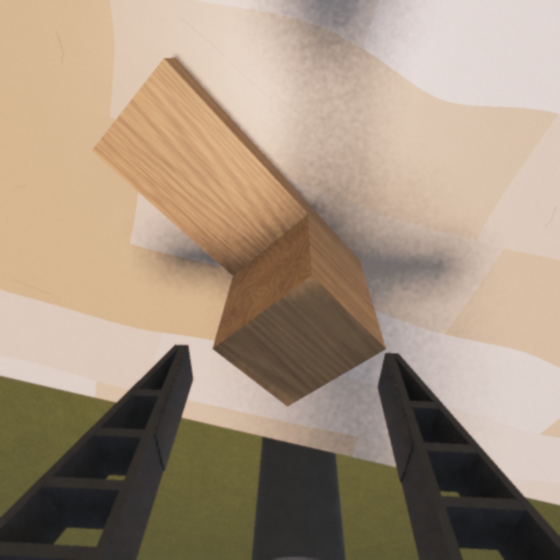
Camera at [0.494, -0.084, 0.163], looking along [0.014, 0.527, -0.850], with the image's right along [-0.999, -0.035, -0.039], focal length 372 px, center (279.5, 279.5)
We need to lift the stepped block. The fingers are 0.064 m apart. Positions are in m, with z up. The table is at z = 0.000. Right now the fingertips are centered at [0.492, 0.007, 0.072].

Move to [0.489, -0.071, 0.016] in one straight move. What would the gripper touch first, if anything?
The stepped block

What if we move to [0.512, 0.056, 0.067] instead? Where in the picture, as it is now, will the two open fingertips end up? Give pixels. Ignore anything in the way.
[156, 437] and [308, 444]

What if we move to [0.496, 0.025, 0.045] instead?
[201, 348] and [351, 354]

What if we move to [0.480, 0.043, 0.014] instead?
[248, 334] and [370, 339]

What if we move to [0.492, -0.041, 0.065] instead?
[182, 223] and [406, 231]
